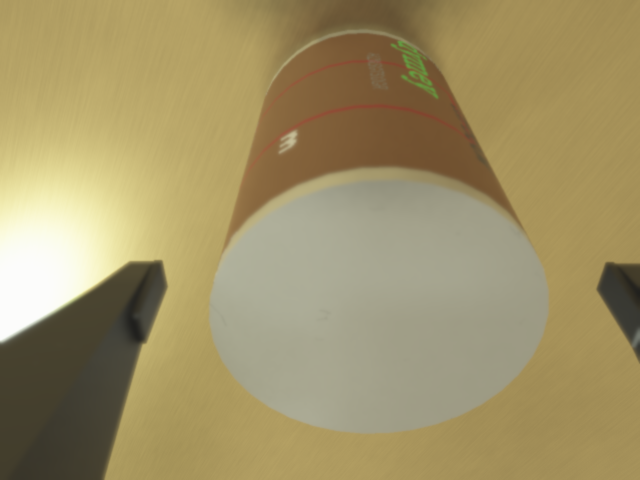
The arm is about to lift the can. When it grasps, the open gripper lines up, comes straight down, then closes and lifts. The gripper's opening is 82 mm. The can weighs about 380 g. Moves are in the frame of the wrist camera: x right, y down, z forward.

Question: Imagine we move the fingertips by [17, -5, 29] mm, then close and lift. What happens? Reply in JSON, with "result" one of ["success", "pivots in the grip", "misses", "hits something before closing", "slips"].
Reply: {"result": "hits something before closing"}

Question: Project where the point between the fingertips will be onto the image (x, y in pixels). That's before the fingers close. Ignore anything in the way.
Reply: [440, 245]

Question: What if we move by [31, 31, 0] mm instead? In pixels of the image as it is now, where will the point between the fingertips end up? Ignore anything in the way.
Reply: [545, 436]

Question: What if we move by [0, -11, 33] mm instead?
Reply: [367, 219]

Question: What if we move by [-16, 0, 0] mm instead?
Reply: [294, 274]

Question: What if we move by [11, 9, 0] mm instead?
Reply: [442, 319]
